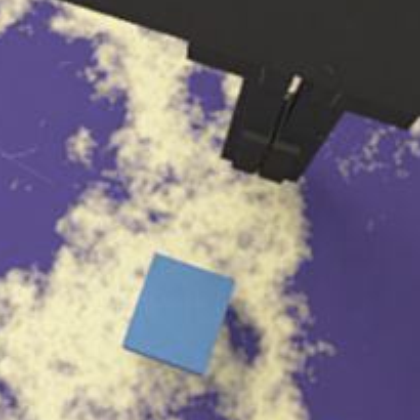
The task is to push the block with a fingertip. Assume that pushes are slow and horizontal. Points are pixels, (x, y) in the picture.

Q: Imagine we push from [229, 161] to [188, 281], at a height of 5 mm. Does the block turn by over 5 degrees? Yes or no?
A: No
